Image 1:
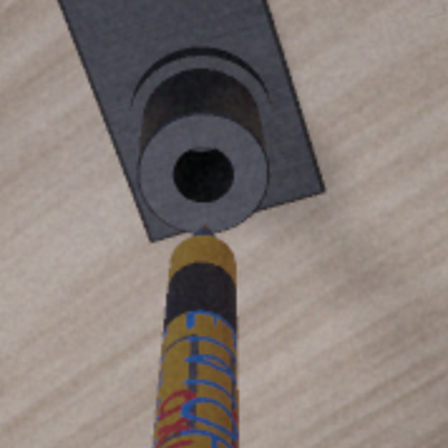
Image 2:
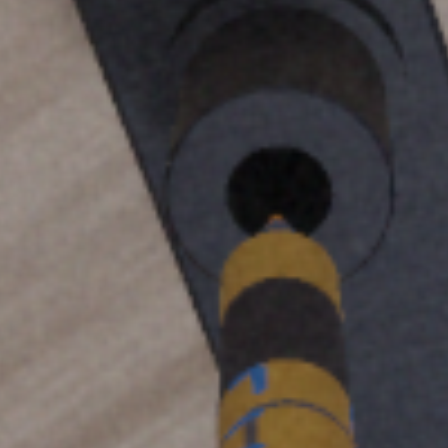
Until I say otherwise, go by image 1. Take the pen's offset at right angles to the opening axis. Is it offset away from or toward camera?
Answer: Away
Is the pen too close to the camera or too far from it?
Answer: Too far
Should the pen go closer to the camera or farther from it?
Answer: Closer
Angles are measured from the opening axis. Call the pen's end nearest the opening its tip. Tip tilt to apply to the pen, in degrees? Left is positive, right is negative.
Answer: +2°
